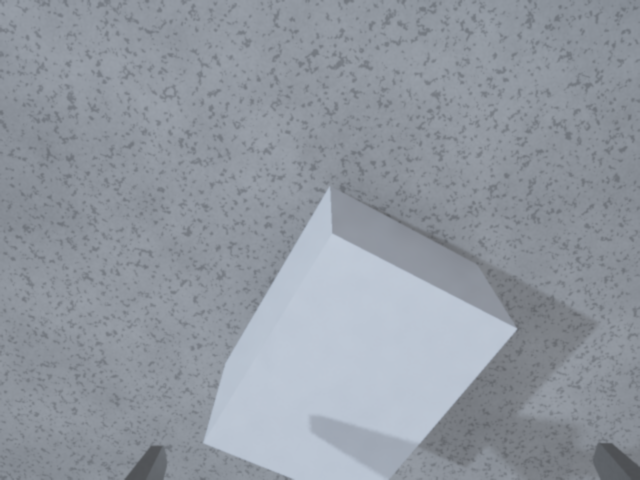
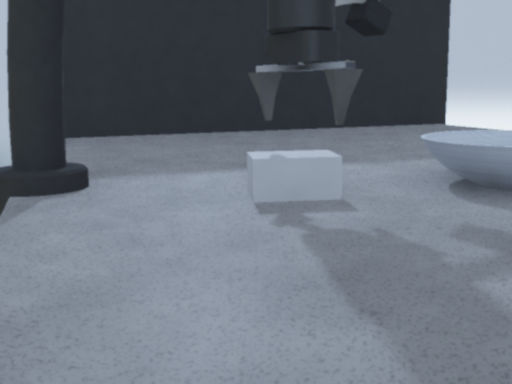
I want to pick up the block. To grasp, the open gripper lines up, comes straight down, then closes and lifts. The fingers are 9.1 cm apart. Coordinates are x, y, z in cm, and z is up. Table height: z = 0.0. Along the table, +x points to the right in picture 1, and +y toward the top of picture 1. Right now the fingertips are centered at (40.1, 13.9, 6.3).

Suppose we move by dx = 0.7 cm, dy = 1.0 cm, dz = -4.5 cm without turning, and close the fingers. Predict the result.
It's held firmly, and lifts cleanly.
